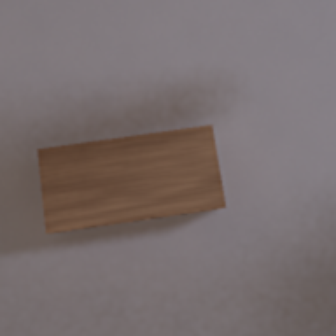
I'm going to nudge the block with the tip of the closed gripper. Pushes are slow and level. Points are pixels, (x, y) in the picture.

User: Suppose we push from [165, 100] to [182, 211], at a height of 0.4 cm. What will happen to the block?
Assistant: It slides, and turns clockwise by about 45° (seen from above).
